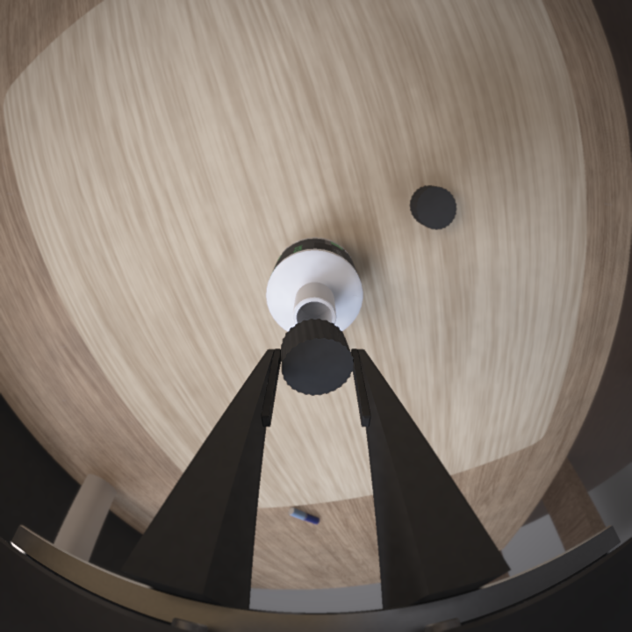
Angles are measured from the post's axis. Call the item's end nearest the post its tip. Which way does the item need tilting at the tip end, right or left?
Right
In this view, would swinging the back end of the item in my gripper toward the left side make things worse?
No
